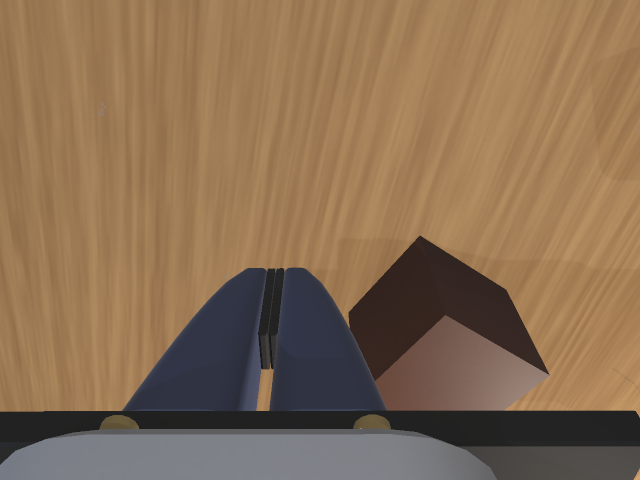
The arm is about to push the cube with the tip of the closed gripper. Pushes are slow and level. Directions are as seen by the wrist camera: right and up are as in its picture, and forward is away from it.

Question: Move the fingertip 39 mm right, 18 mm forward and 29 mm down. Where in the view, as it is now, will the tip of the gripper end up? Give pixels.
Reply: [428, 387]

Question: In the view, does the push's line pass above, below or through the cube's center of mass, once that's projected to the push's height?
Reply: Below it

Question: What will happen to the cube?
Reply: It slides, and turns counterclockwise by about 25° (seen from above).
